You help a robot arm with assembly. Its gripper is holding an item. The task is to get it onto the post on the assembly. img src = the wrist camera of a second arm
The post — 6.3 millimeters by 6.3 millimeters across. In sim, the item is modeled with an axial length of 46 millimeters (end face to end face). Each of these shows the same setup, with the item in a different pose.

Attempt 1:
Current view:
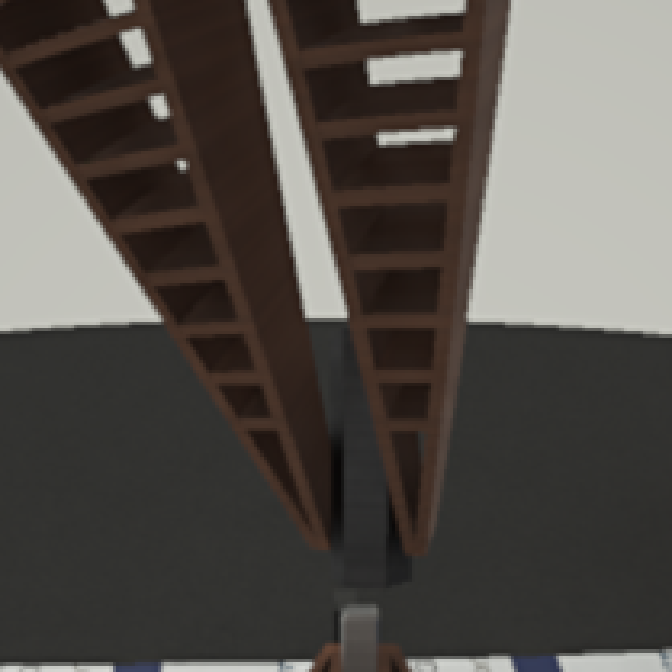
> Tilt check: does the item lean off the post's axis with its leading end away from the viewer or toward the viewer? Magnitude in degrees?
0°

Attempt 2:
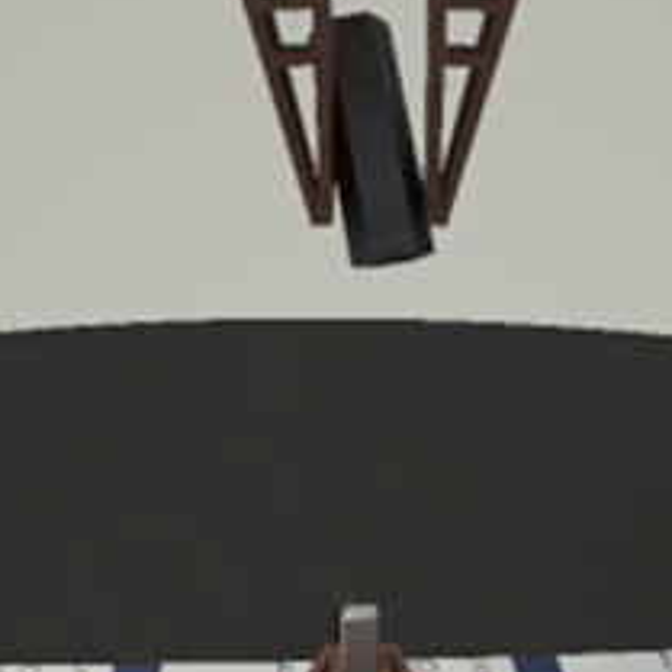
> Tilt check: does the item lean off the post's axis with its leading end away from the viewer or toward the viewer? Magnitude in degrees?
0°

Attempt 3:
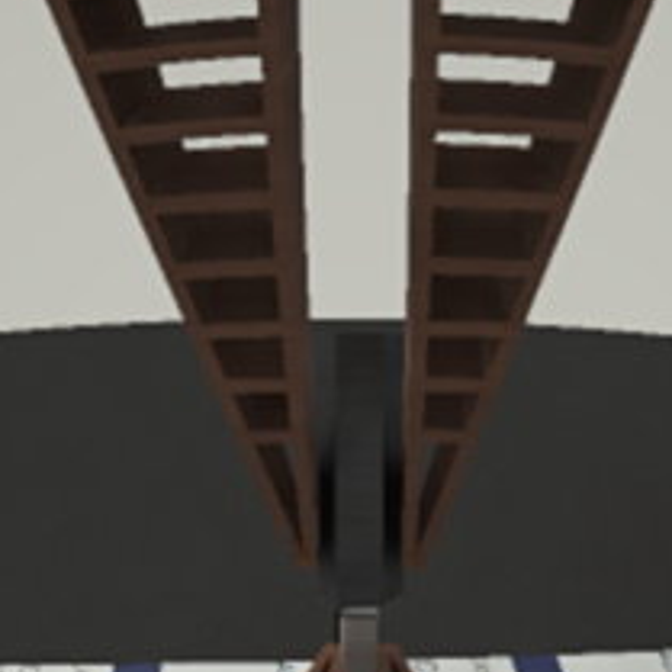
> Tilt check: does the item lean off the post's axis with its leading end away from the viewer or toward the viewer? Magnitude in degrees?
0°

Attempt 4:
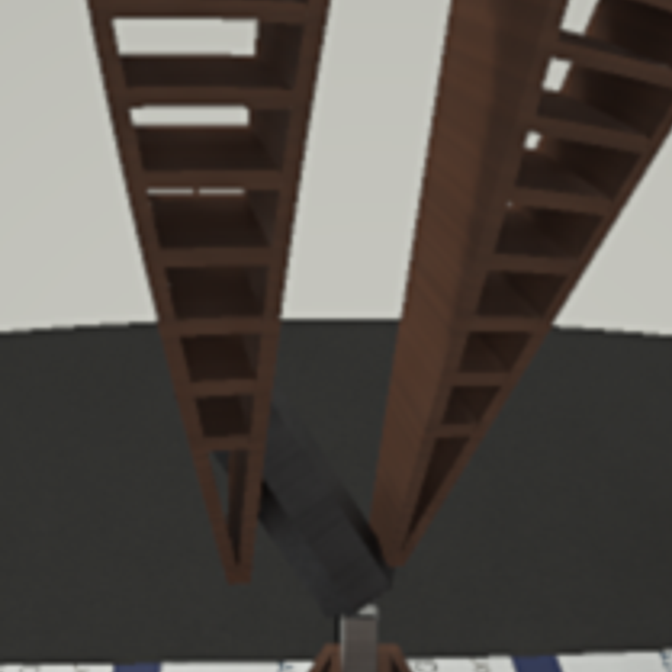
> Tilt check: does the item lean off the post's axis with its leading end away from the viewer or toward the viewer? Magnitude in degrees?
10° away

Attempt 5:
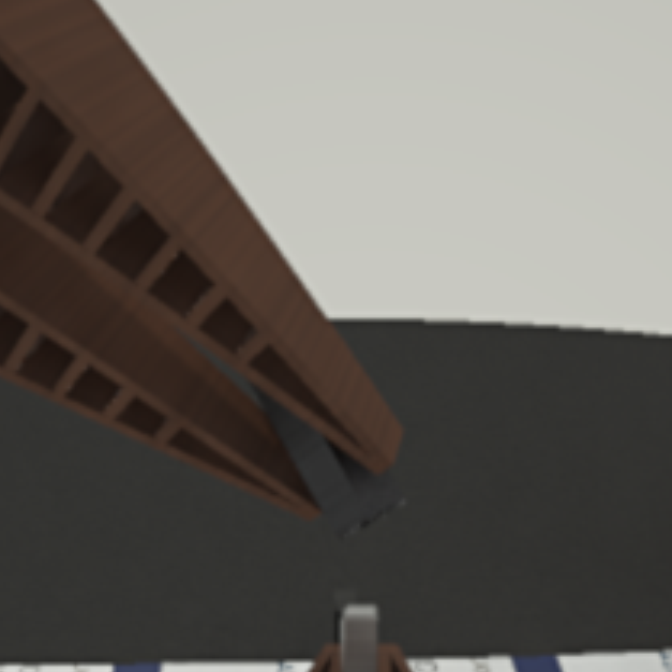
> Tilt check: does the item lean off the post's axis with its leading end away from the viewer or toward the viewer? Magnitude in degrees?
13° toward

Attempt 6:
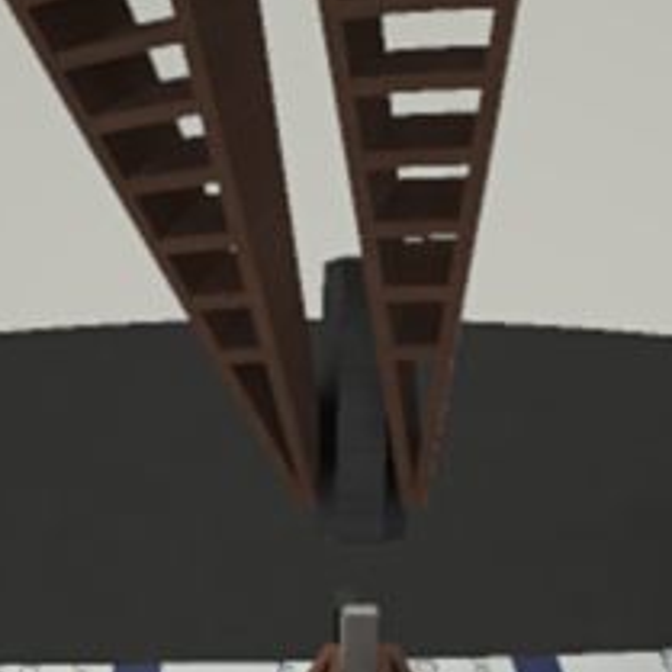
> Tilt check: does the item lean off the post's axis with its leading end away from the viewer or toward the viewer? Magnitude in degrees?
2° toward
